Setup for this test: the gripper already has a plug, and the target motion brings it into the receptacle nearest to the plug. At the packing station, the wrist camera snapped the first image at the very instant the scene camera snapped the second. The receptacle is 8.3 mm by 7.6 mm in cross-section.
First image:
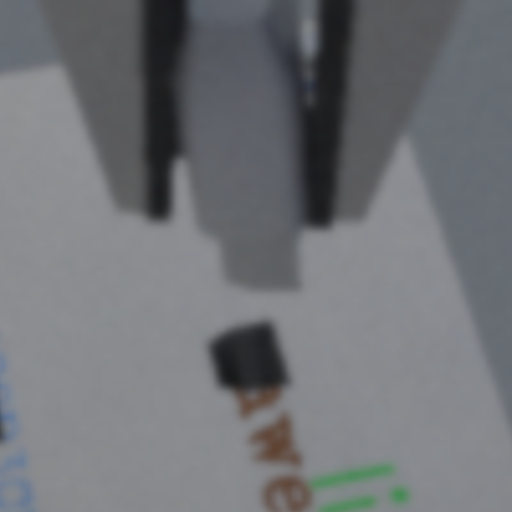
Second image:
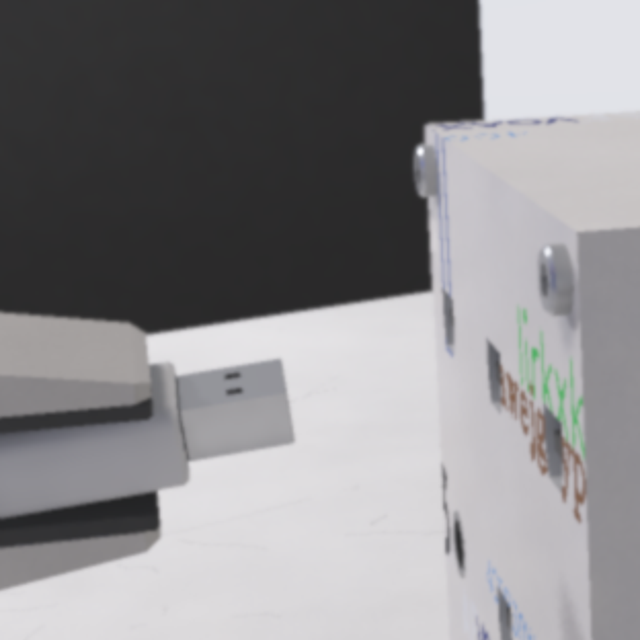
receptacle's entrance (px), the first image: (247, 358)
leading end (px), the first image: (264, 258)
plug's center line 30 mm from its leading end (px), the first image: (237, 52)
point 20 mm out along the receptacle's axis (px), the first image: (252, 252)
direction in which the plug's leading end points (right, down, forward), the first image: [0.11, 0.53, 0.84]
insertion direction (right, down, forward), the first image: [0.01, 0.51, 0.86]
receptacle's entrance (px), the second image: (494, 377)
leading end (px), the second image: (288, 403)
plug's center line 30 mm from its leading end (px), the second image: (17, 449)
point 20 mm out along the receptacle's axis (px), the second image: (323, 392)
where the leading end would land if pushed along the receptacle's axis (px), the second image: (500, 383)
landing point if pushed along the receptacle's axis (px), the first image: (256, 387)
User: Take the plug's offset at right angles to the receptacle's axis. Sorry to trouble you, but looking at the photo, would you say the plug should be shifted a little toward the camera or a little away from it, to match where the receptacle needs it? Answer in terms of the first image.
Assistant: away
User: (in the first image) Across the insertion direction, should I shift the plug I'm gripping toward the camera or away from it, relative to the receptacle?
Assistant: I should shift it away from the camera.
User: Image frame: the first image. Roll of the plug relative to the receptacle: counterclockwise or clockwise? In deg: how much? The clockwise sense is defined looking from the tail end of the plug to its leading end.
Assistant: clockwise, 15.4°
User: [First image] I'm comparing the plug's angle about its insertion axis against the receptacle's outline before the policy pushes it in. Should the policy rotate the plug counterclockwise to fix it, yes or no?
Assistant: Yes.
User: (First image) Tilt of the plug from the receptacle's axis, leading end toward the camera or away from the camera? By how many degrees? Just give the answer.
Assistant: toward, 1.1°
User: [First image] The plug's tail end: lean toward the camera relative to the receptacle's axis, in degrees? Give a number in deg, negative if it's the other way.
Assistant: -1.1
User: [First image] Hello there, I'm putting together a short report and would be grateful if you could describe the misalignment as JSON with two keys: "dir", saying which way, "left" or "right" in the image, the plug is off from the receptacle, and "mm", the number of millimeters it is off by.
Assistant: {"dir": "right", "mm": 1.1}
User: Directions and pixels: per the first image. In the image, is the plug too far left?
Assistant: No
